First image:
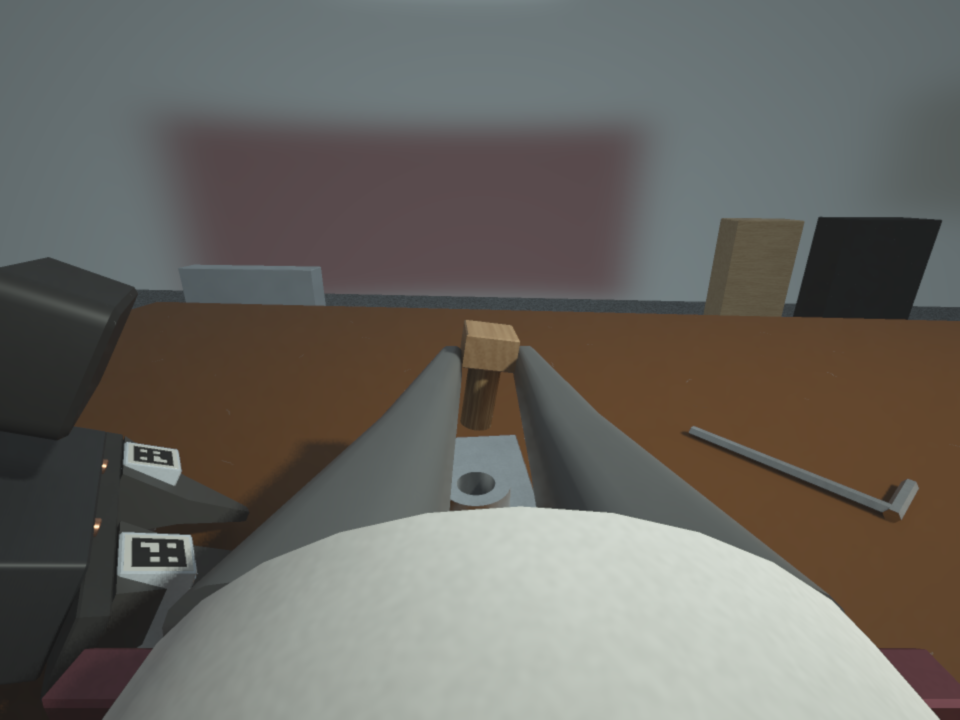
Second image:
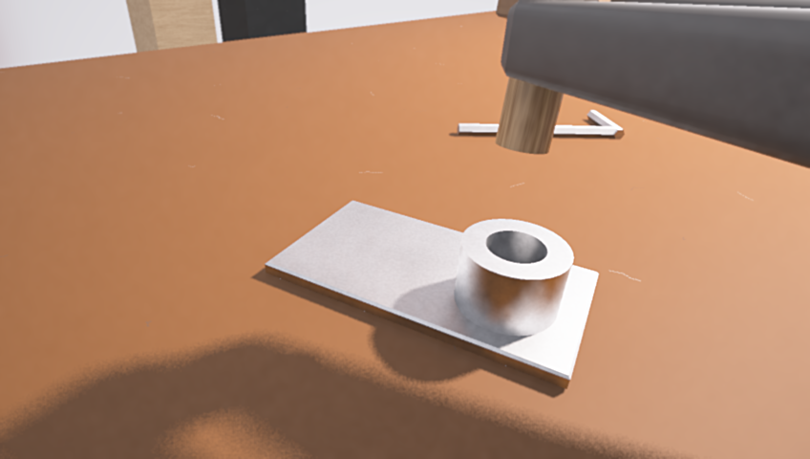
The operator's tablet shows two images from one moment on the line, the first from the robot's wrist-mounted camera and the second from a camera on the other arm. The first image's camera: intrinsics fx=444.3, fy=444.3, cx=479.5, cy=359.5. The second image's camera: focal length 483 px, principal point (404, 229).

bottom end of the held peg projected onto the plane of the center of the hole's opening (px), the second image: (503, 241)
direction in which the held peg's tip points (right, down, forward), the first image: [-0.15, 0.93, 0.35]
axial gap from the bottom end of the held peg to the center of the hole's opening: 24.0 mm
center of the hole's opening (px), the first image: (475, 483)

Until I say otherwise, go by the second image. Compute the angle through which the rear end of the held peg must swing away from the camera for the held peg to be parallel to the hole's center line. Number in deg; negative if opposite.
-8.2

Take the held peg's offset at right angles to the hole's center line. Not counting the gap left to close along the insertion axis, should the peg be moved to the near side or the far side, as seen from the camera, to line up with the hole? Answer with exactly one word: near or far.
near

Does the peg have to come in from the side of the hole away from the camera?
Yes
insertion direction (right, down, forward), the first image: [0.00, 0.94, 0.35]
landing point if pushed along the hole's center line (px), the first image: (475, 477)
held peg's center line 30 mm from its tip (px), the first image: (488, 345)
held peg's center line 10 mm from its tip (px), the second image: (532, 99)
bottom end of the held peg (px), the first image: (475, 422)

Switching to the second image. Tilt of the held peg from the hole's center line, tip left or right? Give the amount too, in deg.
left, 2.3°
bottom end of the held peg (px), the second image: (521, 146)
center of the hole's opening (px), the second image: (516, 246)
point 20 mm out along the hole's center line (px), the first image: (475, 436)
